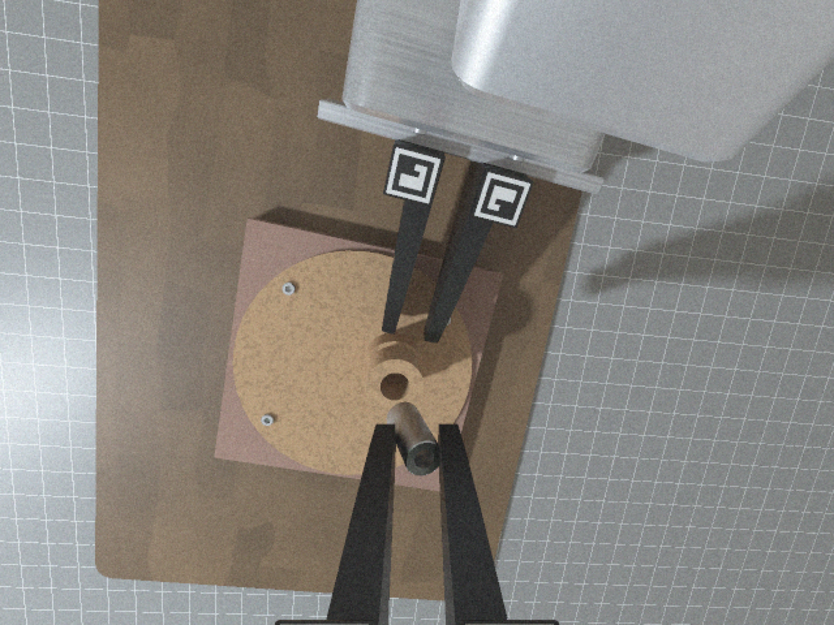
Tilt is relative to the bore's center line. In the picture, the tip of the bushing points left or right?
left
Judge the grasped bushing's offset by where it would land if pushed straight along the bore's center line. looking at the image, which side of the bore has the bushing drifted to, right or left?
right
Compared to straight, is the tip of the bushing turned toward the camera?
Yes
